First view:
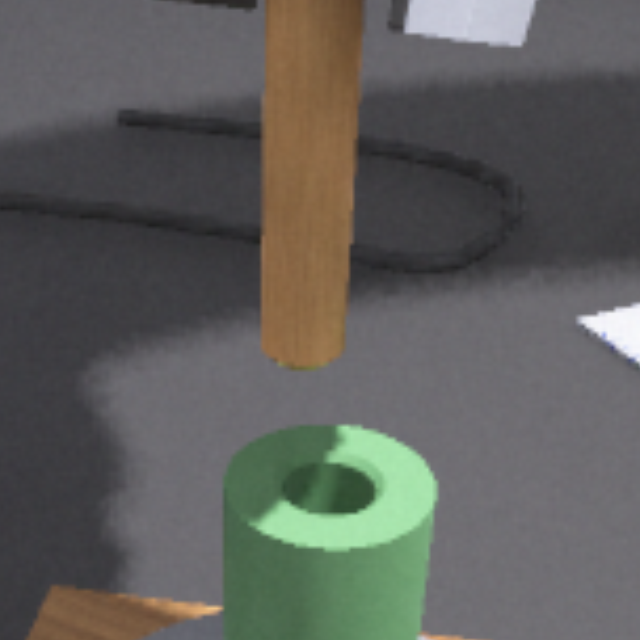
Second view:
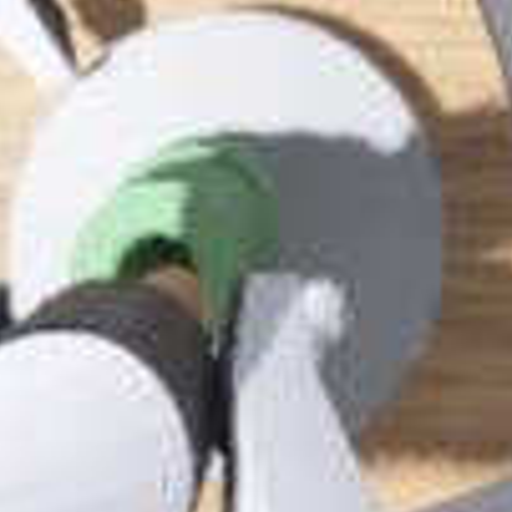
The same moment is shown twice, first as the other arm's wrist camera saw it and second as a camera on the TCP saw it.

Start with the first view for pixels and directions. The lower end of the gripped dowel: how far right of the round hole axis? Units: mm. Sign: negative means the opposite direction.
-3.6
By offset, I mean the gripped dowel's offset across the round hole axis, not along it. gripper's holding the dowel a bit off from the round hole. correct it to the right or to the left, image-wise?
to the right
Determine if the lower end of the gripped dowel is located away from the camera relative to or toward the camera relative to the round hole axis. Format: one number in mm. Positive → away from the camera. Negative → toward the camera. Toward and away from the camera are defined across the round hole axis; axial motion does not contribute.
2.4
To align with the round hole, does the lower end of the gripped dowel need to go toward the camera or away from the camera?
Toward
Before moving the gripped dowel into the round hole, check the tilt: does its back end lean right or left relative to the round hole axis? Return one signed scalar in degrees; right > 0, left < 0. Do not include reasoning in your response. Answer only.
0
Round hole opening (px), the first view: (329, 482)
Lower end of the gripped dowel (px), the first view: (302, 357)
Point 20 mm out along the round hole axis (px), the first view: (338, 321)
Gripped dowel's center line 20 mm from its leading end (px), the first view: (308, 176)
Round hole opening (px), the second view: (155, 277)
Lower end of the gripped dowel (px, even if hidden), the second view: (173, 304)
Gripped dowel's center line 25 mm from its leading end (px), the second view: (141, 352)
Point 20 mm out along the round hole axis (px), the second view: (130, 307)
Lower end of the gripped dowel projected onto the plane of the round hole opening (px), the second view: (188, 283)
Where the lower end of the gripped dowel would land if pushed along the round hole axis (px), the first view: (297, 467)
